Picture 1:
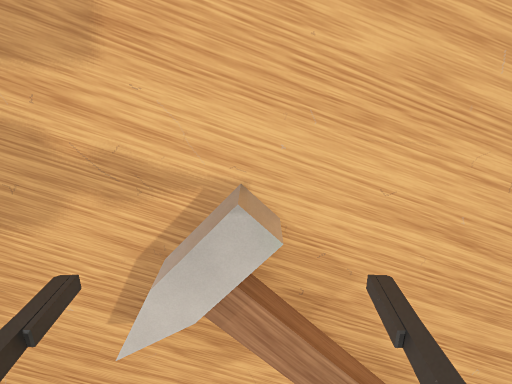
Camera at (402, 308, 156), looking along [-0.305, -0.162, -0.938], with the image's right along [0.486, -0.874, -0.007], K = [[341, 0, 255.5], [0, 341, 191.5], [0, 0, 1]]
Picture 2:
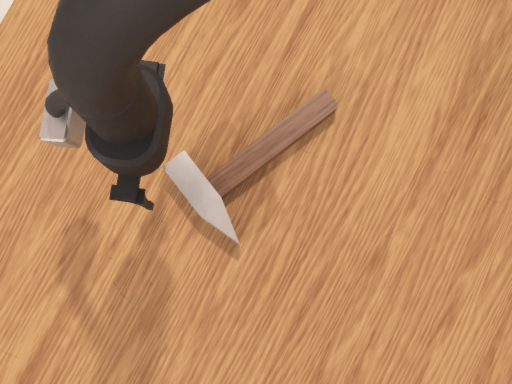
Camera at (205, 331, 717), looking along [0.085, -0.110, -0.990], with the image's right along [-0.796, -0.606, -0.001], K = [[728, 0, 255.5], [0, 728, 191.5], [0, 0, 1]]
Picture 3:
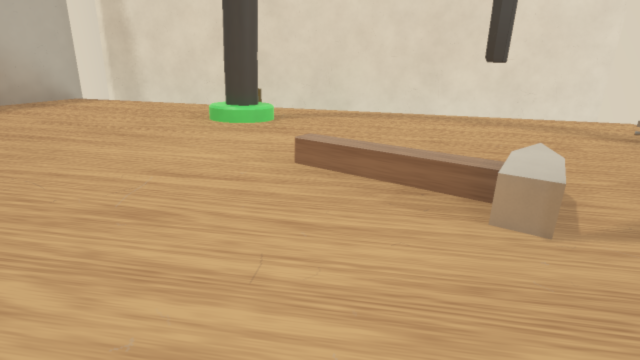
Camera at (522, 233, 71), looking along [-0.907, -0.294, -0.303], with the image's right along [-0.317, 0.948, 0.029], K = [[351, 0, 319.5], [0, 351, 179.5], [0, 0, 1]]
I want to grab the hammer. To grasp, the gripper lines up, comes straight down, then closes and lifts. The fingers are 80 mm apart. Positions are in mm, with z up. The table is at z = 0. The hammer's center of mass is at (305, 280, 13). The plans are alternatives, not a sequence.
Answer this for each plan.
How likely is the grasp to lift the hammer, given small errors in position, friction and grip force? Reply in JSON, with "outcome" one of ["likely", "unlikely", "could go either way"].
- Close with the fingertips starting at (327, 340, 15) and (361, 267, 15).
{"outcome": "unlikely"}
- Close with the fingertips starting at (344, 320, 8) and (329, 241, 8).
{"outcome": "likely"}
